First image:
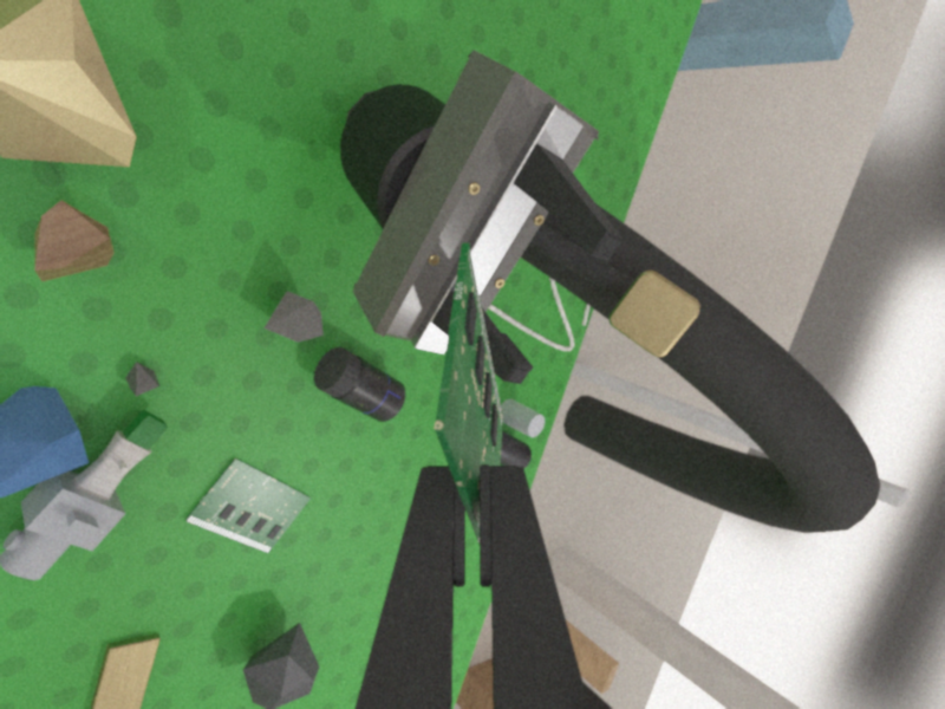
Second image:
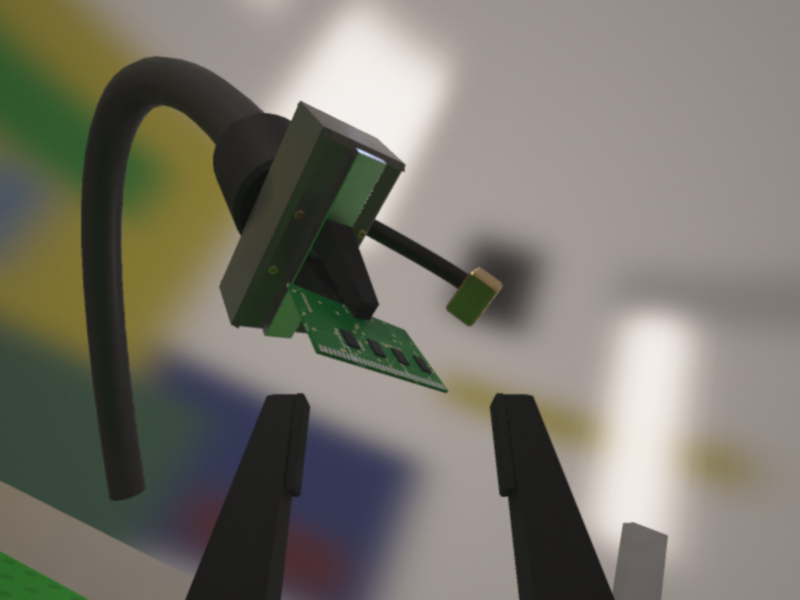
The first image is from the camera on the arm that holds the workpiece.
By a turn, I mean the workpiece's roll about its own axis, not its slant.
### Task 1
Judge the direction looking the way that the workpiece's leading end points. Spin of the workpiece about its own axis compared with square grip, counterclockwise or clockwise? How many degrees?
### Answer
counterclockwise, 8 degrees

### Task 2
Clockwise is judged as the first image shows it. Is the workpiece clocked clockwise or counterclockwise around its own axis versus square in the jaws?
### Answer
counterclockwise

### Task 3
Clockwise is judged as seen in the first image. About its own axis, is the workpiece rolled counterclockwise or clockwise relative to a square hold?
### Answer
counterclockwise
